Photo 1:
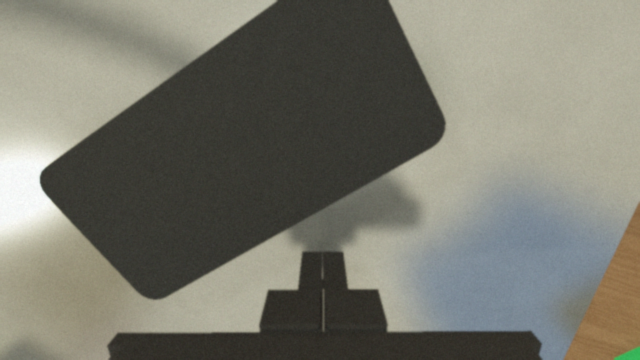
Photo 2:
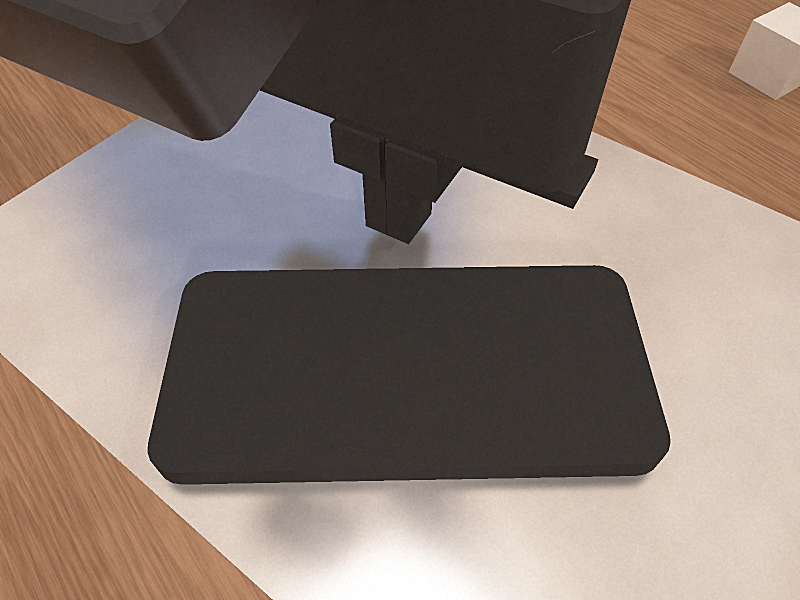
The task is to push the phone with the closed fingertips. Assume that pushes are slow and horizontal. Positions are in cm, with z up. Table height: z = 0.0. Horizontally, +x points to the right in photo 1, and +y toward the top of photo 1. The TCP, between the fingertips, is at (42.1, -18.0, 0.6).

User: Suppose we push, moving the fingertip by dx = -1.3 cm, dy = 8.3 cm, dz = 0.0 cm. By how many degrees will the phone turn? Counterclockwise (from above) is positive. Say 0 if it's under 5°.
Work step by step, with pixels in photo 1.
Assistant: The push goes from (322, 268) to (289, 88).
In photo 1, it goes mostly up.
The center of mass is at (238, 154).
The push's line passes right of the center of mass.
Pushing up, right of the center of mass, turns it counterclockwise.
Answer: 36
